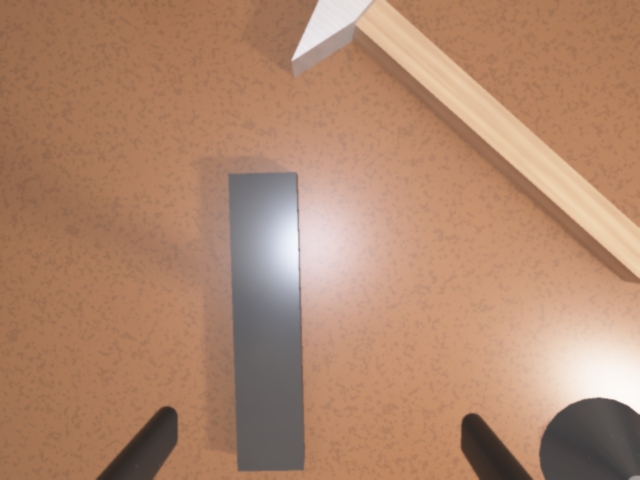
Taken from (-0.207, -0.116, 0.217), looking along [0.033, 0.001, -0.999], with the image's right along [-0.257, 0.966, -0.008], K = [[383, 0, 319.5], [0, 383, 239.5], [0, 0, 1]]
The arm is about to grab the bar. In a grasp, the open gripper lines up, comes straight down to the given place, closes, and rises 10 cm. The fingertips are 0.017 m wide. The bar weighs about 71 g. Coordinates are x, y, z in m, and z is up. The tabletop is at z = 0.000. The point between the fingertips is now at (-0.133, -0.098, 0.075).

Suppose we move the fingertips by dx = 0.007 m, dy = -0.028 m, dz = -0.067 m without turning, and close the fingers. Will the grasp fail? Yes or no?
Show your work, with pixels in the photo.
Open fingertips: (173, 362) and (364, 366)
Their height above the table: 0.008 m
Way in: clear.
The fingers overlap it by 0.006 m from their tips.
Width at the pads: 0.035 m
Once gripped, the pads press on it head-on.
Weight: about 71 g
Center of mass: (268, 320), 0.024 m horizontally from the middle of where it's gripped
The pads can hold that.
Answer: No
